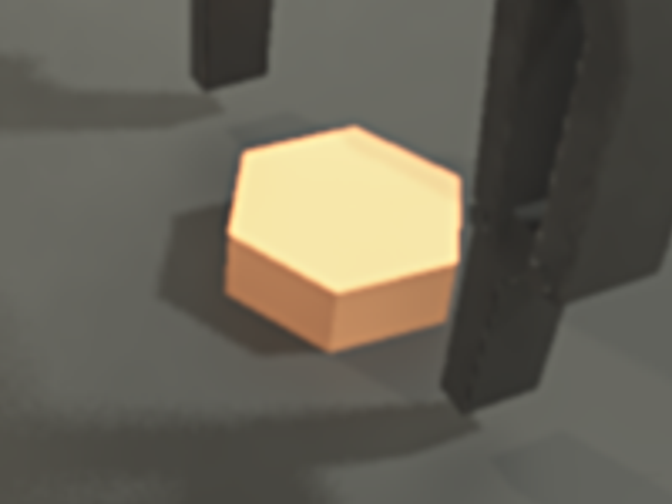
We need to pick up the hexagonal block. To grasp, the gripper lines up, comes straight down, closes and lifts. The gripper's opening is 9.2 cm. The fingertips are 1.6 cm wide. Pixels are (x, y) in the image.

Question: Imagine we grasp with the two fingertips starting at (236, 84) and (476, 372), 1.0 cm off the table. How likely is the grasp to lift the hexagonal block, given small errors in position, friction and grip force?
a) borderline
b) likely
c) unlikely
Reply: b
